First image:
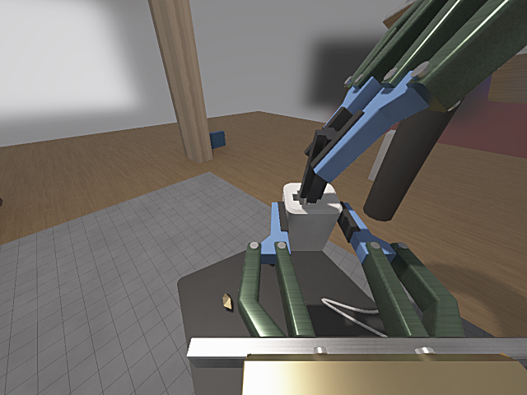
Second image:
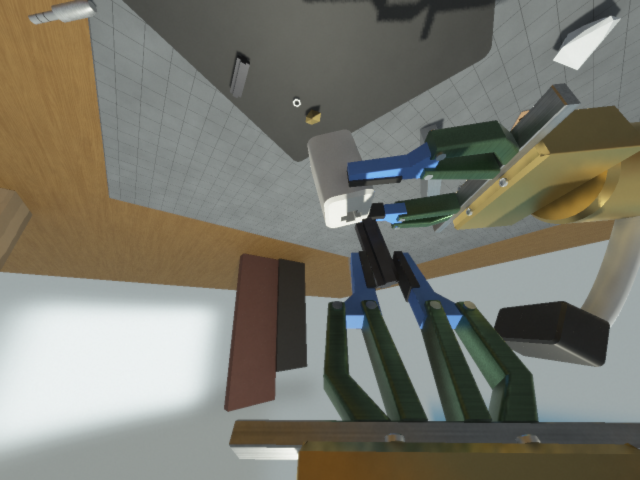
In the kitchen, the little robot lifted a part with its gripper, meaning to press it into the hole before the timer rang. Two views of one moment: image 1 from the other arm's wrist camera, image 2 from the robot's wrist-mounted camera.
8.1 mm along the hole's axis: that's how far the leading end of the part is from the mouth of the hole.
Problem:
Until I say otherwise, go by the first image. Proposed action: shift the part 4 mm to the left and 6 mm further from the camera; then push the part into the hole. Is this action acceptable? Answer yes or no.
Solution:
No. Swing the part's back end 3 degrees to the left, pivoting on its leading end. Turn it 4 degrees anticlockwise, as seen from its back end. Then make that move, and guide it straight in.
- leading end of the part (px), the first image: [309, 195]
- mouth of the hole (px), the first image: [303, 197]
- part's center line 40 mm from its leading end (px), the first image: [328, 138]
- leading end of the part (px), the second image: [364, 223]
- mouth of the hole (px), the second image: [351, 216]
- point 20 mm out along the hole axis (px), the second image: [360, 242]
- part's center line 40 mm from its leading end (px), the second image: [386, 280]
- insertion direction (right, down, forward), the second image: [-0.22, -0.89, 0.39]
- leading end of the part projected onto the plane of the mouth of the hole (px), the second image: [361, 213]
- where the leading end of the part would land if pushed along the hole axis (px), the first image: [307, 204]
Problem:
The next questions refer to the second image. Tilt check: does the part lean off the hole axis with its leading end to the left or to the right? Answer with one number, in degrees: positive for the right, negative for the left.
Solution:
-1
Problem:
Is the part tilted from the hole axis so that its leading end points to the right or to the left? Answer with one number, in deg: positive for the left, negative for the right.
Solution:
1
